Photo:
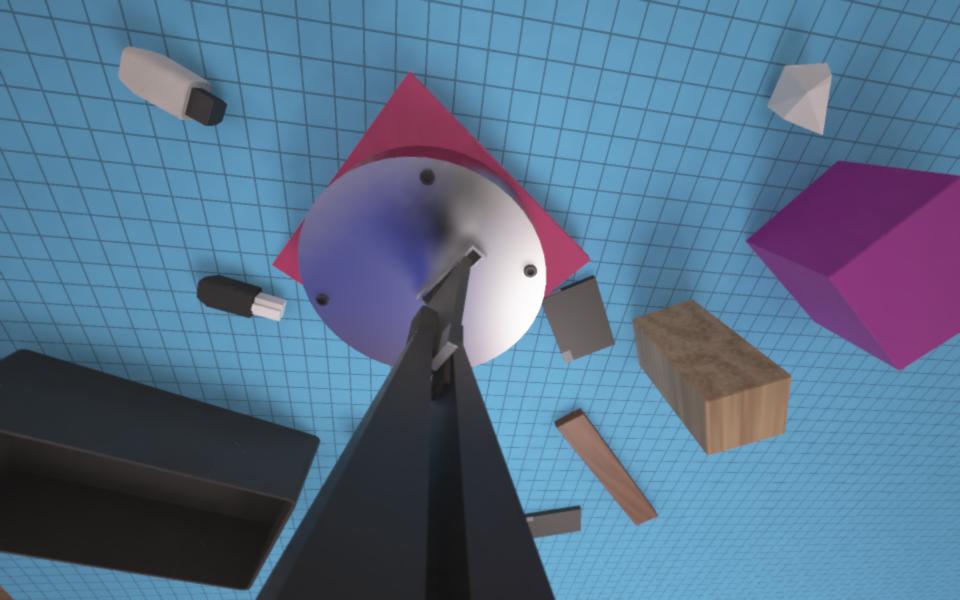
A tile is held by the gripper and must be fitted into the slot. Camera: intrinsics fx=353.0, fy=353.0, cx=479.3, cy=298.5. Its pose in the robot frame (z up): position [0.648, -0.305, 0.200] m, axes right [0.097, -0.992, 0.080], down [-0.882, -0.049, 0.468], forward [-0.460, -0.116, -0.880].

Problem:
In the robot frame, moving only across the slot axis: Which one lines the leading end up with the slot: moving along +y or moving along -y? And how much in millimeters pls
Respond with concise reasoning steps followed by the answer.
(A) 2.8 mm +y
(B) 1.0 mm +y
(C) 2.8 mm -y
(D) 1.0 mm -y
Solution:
Move right ≈ 0.9 mm, along [-0.09, -0.99, 0.07]
Move to the far side ≈ -1.2 mm, along [-0.99, 0.08, -0.11]
y: 0.9 × -0.99 + -1.2 × 0.08 = -1.0 mm
=> D
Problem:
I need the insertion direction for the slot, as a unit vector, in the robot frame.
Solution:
[0.10, -0.08, -0.99]
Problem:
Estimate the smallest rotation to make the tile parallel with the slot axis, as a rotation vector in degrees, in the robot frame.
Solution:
[3, 4, 0]
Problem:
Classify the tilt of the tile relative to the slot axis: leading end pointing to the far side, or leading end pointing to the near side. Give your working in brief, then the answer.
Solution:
Leading end at (447, 284)
30 mm back along its center line: (437, 324)
If it were straight, that would be at (441, 321)
The difference has a component of 3.8 px to the far side
At about 1.89 px/mm, that's 3.8 / 1.89 = 2.0 mm
Its rear end leans asin(2.0 / 30) = 4° that way, so its leading end points to the near side
=> near side
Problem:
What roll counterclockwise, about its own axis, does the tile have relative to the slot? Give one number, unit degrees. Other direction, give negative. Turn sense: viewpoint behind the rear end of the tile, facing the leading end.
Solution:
10
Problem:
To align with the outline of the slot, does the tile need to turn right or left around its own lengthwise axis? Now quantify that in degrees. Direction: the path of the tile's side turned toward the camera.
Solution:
right, 10°
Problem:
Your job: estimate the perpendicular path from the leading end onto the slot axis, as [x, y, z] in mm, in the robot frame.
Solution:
[1.1, -1.0, 0.2]
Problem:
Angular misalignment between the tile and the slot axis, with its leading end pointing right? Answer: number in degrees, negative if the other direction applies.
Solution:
2
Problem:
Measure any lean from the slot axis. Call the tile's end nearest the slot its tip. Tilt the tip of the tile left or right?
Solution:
Left
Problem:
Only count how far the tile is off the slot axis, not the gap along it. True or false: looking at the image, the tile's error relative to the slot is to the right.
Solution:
False
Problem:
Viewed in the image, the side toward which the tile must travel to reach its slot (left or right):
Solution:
Right
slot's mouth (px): (450, 279)
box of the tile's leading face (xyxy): [425, 255, 471, 310]
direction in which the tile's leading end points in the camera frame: [0.06, -0.60, 0.80]
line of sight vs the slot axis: 31°
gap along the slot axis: 2.9 mm
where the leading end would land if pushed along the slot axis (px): (448, 281)
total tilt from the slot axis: 5°
